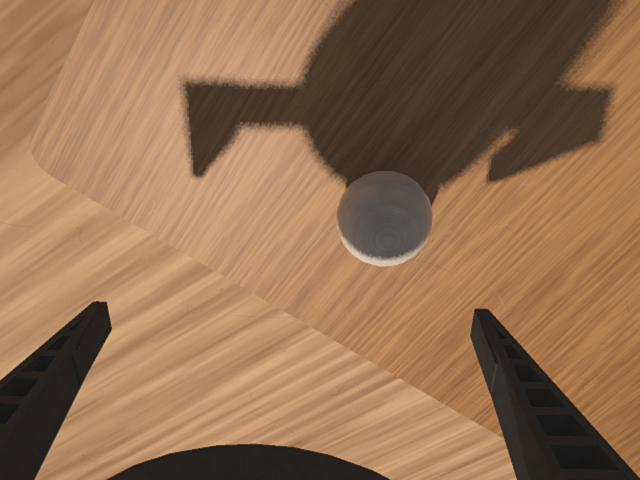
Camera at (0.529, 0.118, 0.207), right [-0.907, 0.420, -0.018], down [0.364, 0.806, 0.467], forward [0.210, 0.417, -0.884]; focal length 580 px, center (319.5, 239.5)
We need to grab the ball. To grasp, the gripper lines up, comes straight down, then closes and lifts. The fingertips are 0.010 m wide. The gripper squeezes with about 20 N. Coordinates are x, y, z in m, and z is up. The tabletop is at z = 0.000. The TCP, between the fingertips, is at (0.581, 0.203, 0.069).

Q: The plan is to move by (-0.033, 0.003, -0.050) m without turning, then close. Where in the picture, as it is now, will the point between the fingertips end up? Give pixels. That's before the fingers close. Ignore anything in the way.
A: (386, 211)

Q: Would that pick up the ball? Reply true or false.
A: true

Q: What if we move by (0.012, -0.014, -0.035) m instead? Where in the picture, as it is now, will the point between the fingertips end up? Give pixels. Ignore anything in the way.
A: (245, 238)

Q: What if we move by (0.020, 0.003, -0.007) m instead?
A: (238, 333)

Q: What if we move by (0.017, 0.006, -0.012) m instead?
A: (253, 327)

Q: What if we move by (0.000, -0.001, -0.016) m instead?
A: (291, 286)

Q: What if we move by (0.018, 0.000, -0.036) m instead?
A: (251, 275)
